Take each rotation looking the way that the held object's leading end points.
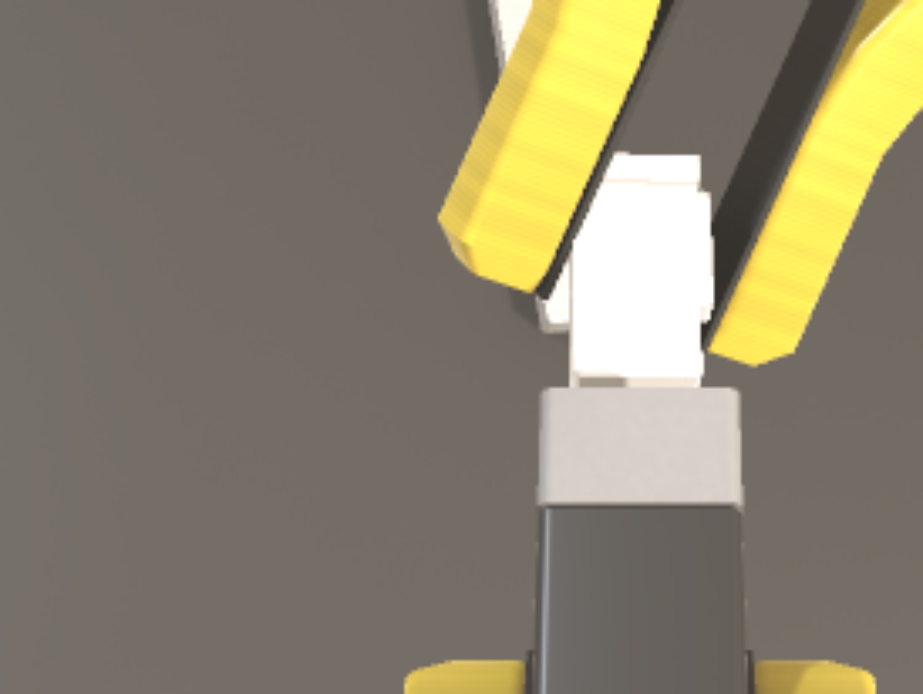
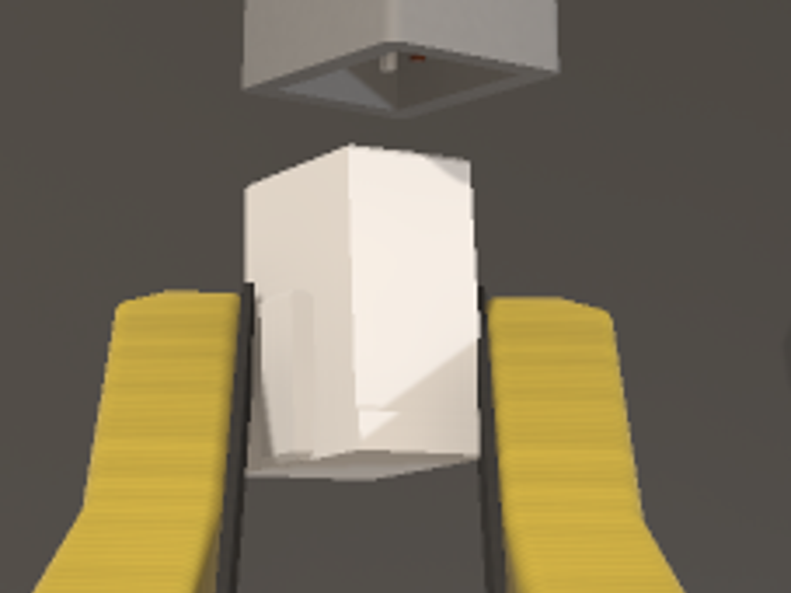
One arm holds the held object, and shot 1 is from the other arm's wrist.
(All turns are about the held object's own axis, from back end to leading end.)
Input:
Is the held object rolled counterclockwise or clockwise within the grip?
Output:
Clockwise
